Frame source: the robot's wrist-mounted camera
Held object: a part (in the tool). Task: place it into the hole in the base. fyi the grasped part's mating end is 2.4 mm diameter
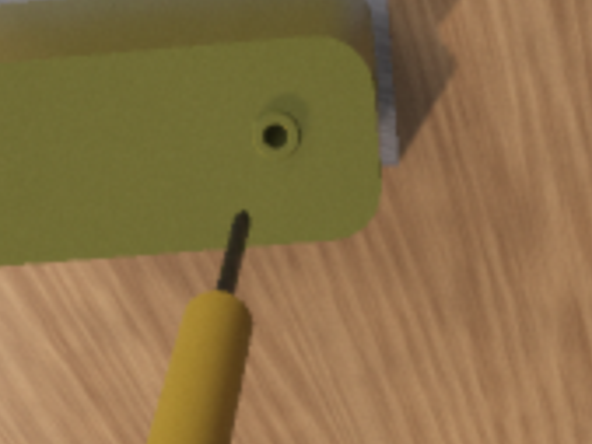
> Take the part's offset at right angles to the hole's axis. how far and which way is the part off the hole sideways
2.5 mm left
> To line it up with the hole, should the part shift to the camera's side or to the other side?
the other side
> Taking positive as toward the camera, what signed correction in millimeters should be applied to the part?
-1.1 mm
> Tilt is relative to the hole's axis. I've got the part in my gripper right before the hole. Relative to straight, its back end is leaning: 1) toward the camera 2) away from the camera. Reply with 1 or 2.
2
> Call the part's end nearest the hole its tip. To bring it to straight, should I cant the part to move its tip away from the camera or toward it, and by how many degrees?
Tip away from the camera, 2°
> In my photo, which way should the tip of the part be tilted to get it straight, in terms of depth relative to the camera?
Away from the camera
